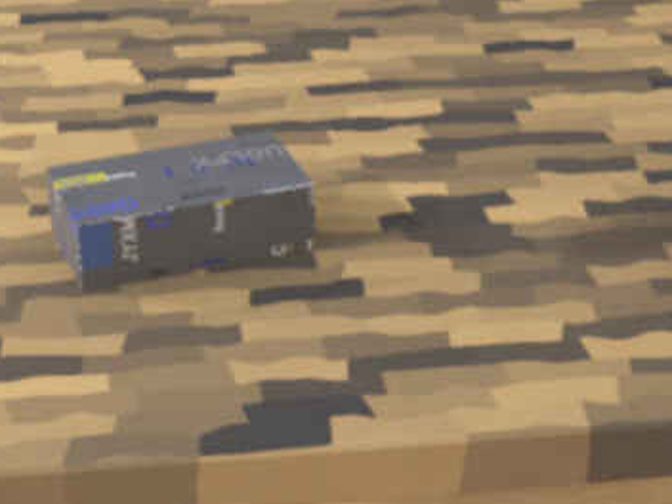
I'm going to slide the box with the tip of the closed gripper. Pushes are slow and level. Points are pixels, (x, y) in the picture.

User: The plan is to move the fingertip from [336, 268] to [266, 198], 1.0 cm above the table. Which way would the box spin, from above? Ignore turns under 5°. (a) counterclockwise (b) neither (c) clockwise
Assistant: a
